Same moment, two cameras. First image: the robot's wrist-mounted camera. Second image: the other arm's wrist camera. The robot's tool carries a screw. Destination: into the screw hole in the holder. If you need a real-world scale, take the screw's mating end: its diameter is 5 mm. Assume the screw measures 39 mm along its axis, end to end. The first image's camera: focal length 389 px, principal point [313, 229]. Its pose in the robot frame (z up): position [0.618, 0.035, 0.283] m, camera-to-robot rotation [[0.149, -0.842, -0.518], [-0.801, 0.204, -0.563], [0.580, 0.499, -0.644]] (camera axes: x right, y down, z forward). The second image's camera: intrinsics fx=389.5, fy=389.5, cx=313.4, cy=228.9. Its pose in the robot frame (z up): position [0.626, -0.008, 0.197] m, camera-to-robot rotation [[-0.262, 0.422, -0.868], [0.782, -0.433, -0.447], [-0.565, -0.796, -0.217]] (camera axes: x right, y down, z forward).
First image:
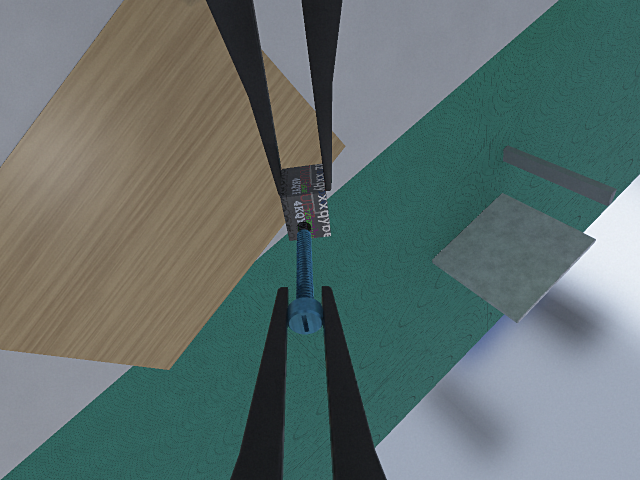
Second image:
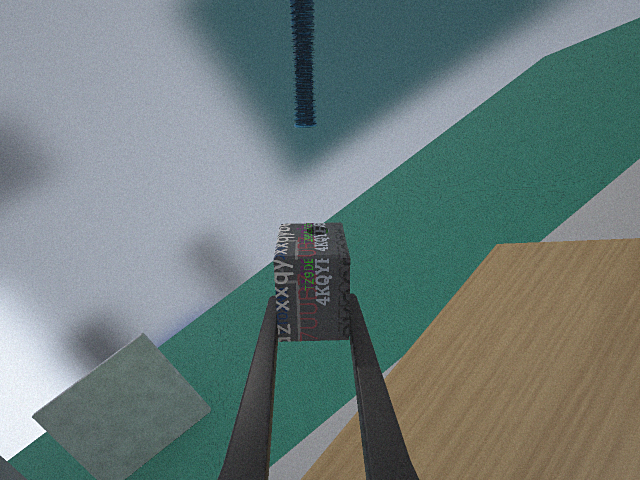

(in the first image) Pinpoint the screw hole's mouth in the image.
[303, 227]
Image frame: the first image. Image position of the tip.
[303, 234]
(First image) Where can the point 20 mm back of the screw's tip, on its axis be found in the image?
[304, 274]
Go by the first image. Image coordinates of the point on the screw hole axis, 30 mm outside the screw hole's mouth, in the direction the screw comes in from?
[304, 274]
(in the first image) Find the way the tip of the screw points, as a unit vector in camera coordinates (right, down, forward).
[-0.03, -0.59, 0.81]
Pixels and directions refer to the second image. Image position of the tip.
[305, 126]
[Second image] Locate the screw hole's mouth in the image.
[317, 230]
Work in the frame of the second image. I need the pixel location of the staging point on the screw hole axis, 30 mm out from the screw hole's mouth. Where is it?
[315, 121]
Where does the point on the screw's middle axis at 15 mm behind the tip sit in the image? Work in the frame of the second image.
[303, 47]
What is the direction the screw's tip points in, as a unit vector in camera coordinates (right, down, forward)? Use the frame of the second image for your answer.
[0.02, 0.93, 0.37]
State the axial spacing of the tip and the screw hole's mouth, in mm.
30.9 mm
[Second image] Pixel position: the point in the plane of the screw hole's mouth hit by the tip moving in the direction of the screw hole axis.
[309, 260]
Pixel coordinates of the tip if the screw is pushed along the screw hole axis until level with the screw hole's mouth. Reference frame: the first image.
[303, 189]
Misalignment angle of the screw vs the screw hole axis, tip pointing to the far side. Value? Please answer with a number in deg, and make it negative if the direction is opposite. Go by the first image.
0
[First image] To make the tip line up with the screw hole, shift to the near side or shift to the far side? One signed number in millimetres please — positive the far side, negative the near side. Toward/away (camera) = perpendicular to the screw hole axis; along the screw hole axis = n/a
19.2
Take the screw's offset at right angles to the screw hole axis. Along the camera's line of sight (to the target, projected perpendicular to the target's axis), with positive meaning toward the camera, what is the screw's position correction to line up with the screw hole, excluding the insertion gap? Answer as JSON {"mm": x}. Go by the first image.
{"mm": -19.2}
